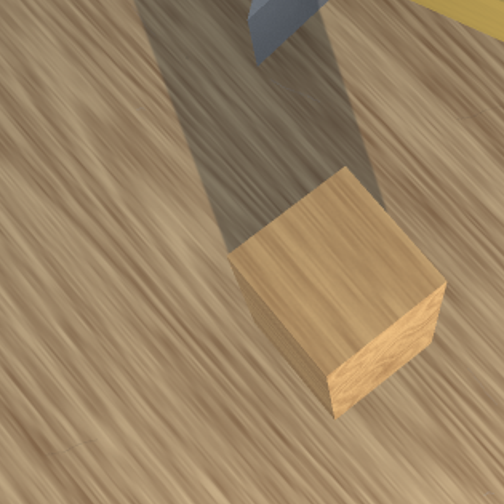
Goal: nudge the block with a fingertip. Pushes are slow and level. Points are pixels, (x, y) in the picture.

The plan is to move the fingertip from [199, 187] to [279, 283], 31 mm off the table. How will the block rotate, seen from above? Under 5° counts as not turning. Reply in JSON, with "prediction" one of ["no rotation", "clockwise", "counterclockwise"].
{"prediction": "counterclockwise"}
